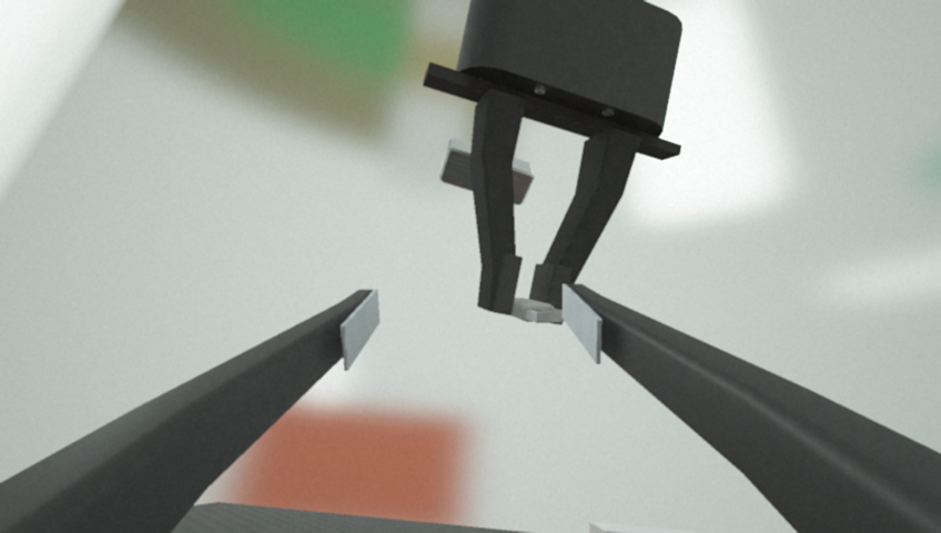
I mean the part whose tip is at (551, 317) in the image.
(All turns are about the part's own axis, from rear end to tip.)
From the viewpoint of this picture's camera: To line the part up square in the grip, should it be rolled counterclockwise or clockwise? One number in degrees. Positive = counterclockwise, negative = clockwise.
-12

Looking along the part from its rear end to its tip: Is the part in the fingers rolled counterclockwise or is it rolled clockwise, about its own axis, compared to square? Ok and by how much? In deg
Clockwise, 12°
